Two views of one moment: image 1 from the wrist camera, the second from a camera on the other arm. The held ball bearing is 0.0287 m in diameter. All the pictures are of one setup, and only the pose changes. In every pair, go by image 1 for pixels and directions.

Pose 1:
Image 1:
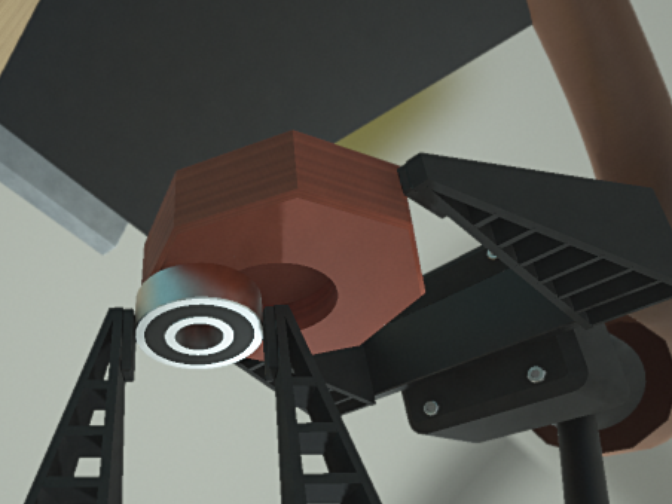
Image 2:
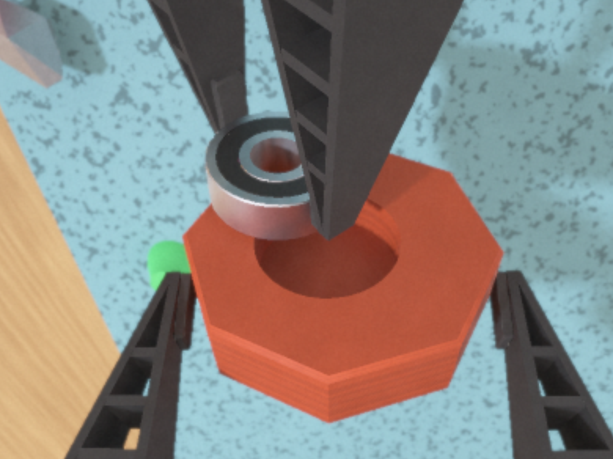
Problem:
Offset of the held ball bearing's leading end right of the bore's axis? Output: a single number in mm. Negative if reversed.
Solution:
-17
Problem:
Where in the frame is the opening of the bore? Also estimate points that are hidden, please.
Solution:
[273, 302]
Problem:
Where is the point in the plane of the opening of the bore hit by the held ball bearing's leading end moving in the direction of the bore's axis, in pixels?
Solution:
[198, 300]

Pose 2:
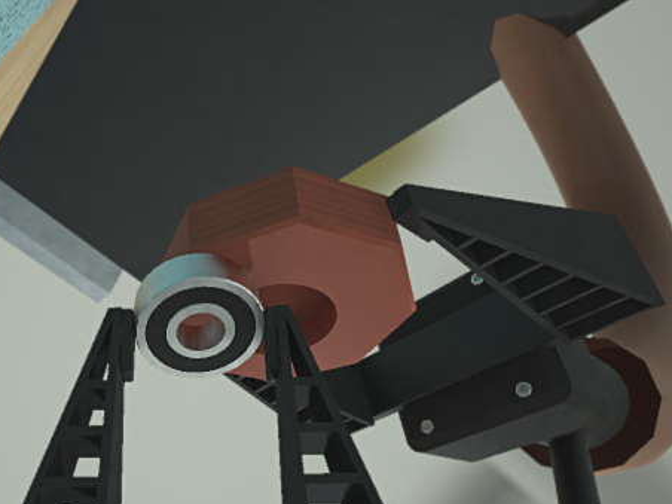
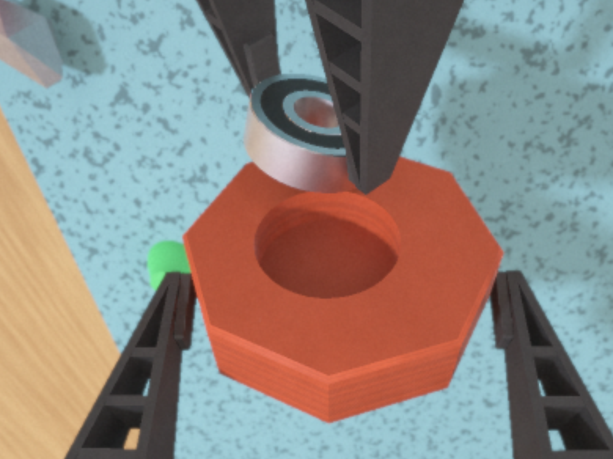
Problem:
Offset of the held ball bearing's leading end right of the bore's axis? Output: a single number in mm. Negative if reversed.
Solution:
-19
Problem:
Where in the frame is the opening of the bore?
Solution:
[277, 322]
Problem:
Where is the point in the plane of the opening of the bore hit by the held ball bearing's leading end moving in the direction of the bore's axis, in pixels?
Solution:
[196, 294]

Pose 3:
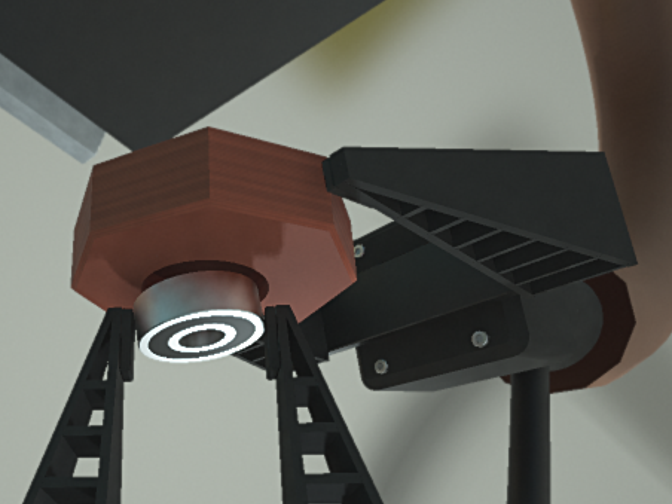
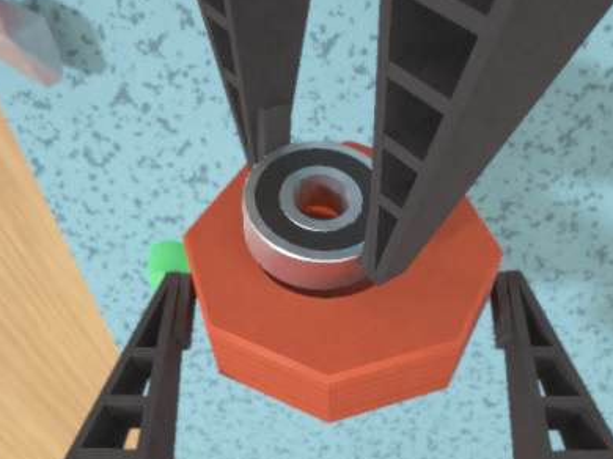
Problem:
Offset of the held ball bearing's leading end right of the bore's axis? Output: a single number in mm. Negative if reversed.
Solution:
-2
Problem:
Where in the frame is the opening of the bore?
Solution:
[204, 291]
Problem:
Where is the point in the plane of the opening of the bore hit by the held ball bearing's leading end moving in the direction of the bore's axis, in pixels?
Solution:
[195, 293]

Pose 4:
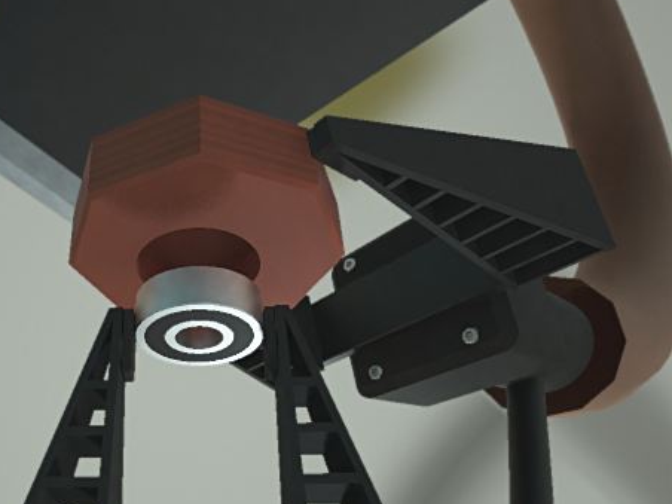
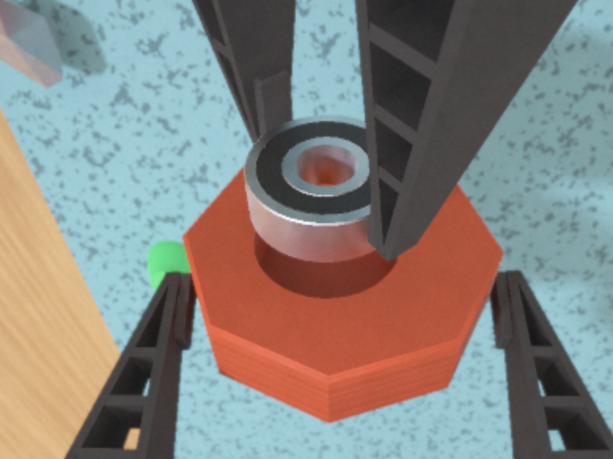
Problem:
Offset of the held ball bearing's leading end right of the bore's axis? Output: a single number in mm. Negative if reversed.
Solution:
0
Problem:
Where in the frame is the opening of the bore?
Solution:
[198, 268]
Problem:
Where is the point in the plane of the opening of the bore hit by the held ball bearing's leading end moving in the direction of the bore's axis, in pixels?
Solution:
[198, 268]

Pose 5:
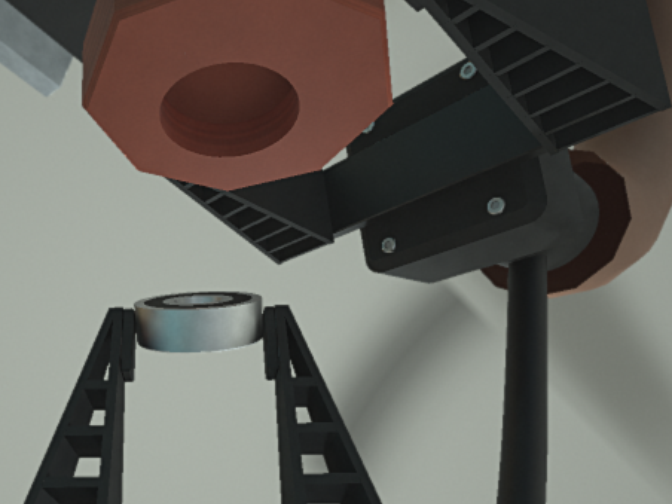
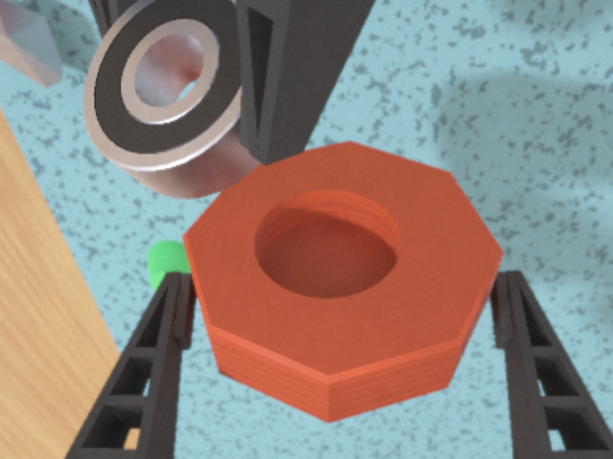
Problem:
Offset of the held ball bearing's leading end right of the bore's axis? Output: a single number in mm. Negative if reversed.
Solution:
-8
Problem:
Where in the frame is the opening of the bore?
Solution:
[229, 115]
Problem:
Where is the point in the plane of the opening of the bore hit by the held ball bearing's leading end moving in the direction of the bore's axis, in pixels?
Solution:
[194, 164]

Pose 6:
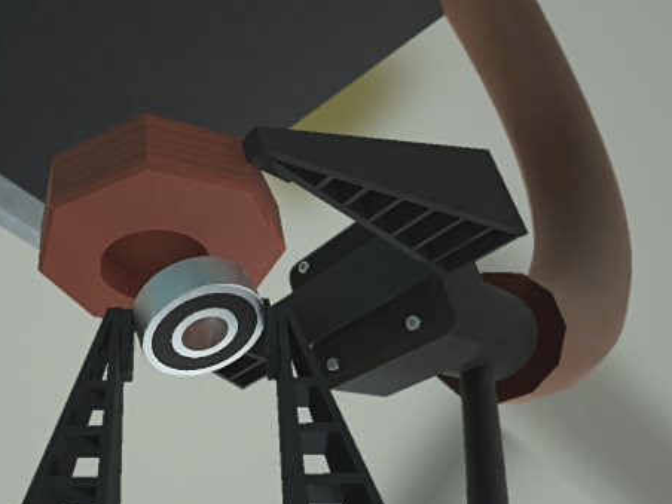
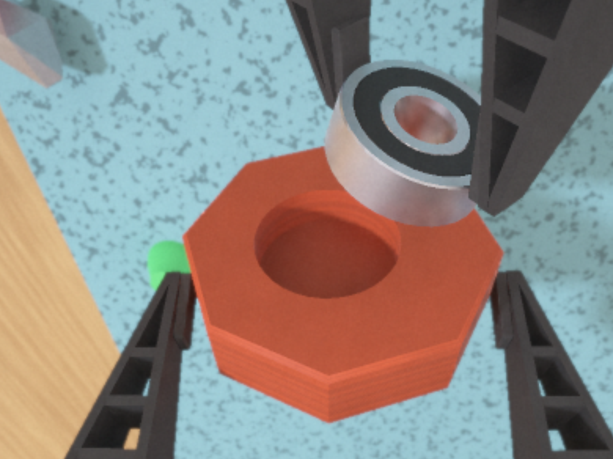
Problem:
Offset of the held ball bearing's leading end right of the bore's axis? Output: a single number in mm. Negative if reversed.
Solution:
9
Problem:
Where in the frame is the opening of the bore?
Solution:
[155, 268]
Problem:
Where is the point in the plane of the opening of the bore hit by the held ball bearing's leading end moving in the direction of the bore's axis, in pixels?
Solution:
[187, 239]
